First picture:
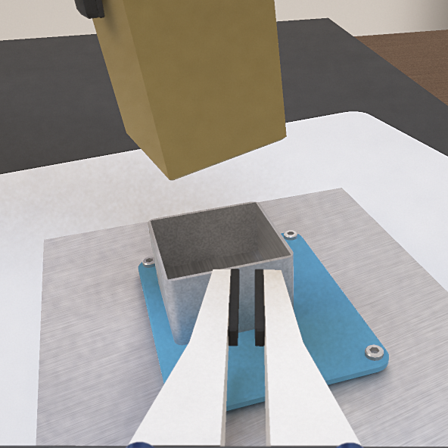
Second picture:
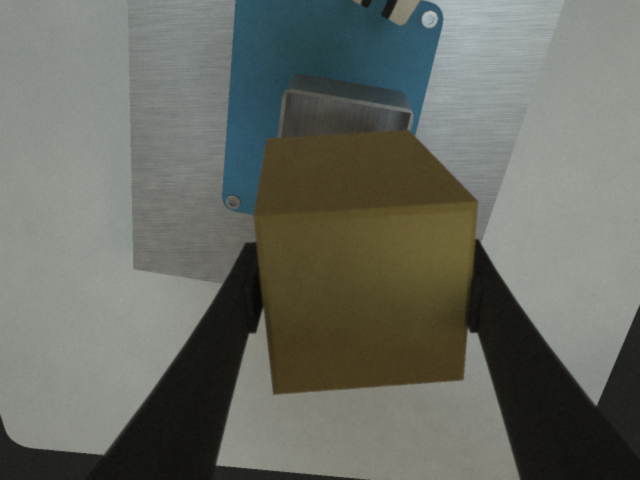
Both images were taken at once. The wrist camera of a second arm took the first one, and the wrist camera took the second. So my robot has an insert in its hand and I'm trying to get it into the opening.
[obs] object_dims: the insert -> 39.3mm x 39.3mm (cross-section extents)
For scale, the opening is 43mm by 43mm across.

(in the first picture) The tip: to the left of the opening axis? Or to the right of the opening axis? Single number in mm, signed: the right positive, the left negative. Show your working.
Tip at (203, 138), opening at (216, 236)
Gap along the axis ≈ 38.1 mm
Pushed straight in, it lands at (214, 239)
Its miss has a component of 2.5 px to the left
Scale that way ≈ 2.74 px/mm
Offset = 2.5 / 2.74 = 0.9 mm
=> -0.9
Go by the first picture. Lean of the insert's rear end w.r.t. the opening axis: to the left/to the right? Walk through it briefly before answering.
Tip at (203, 138)
30 mm back along its center line: (184, 41)
If it were straight, that would be at (193, 37)
The difference has a component of 9.2 px to the left
At about 3.48 px/mm, that's 9.2 / 3.48 = 2.6 mm
Its rear end leans asin(2.6 / 30) = 5° that way, so its tip points to the right
=> Left
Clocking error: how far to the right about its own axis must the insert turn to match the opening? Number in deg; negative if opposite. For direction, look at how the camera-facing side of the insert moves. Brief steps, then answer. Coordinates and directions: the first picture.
Across its tip, its midline runs from (150, 156) to (253, 120)
Matched to the opening, that would run from (147, 152) to (257, 124)
So it's rolled about 12° to the right
=> -12
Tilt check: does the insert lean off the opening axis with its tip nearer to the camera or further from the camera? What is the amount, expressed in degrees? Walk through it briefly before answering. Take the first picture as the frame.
If it were straight, the insert would be seen about 70° from end-on
It's seen about 65° from end-on
Its rear end leans 70 - 65 = 5° nearer to the camera, so its tip points further from the camera
=> Further, 5°
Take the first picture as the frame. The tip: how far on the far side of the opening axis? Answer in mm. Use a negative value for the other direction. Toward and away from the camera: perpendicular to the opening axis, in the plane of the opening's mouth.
-2.1
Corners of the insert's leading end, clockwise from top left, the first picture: (131, 136), (228, 103), (281, 139), (172, 180)
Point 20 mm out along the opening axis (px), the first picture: (211, 186)
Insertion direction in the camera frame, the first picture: [0.04, 0.81, 0.59]
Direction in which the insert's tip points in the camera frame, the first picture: [0.12, 0.74, 0.66]
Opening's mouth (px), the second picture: (338, 161)
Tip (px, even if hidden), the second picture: (340, 199)
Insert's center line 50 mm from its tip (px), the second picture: (361, 282)
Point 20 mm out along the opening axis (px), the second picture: (336, 182)
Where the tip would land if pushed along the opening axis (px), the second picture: (342, 157)
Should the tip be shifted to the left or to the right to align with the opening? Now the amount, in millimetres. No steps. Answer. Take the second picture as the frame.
Left, 1.5 mm
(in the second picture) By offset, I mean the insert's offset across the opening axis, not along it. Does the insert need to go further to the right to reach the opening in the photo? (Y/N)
N
